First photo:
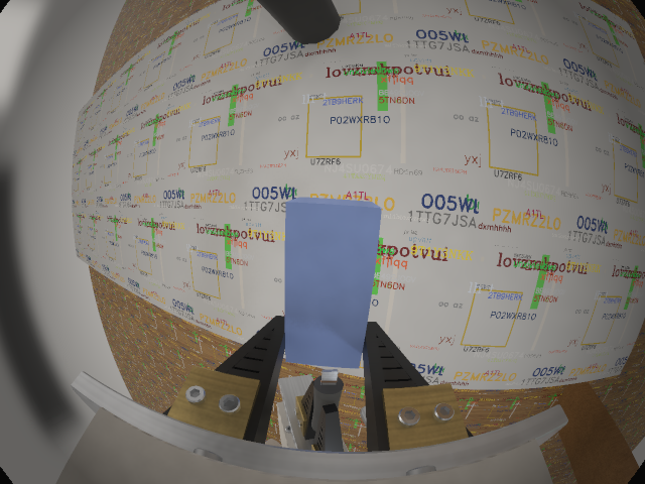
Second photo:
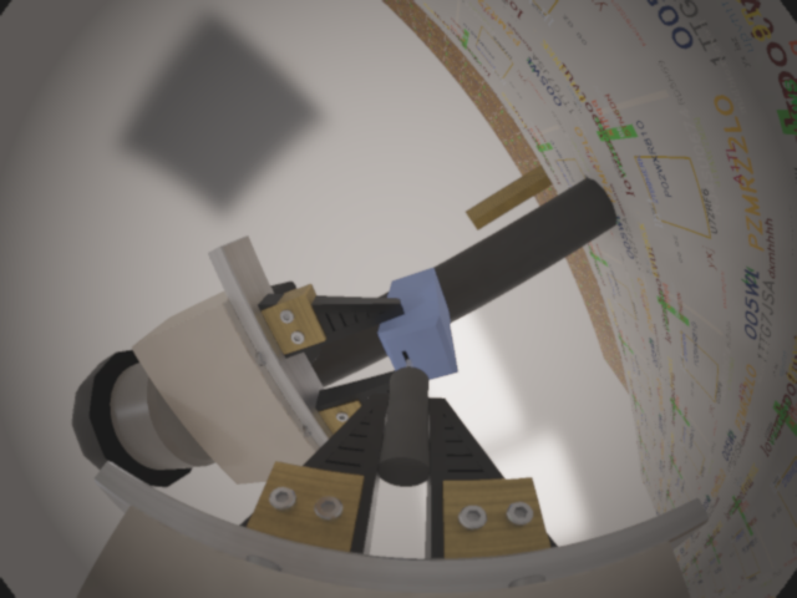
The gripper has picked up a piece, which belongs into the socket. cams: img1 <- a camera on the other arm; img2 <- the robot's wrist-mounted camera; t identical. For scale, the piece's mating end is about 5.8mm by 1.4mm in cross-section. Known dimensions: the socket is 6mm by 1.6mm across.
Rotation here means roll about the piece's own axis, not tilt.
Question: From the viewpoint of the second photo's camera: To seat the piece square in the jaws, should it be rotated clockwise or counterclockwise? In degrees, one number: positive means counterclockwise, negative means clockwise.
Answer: -14
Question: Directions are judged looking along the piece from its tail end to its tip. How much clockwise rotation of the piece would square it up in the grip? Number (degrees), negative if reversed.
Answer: +14
